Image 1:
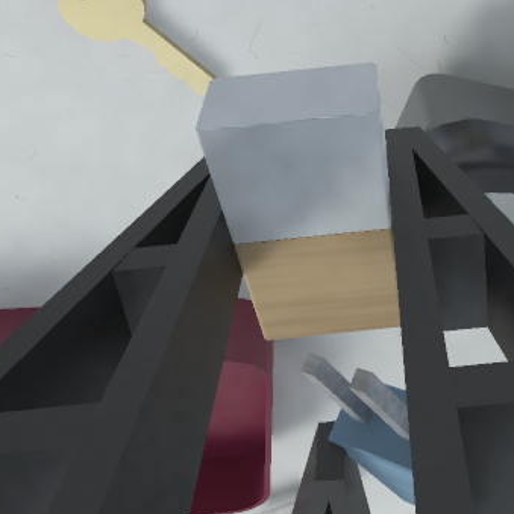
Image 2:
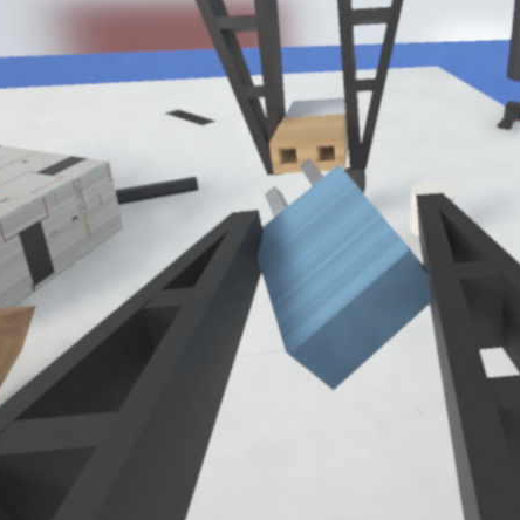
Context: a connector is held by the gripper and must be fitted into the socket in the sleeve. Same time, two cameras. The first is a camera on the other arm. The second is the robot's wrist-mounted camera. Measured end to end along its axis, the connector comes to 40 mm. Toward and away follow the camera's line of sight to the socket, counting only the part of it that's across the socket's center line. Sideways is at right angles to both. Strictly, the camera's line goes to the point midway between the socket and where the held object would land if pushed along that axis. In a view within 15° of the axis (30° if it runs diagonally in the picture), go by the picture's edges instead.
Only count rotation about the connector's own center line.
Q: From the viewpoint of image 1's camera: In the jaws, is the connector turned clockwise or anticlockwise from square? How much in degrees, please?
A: Clockwise, 28°

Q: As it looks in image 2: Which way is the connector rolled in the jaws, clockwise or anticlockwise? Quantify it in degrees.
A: Anticlockwise, 28°
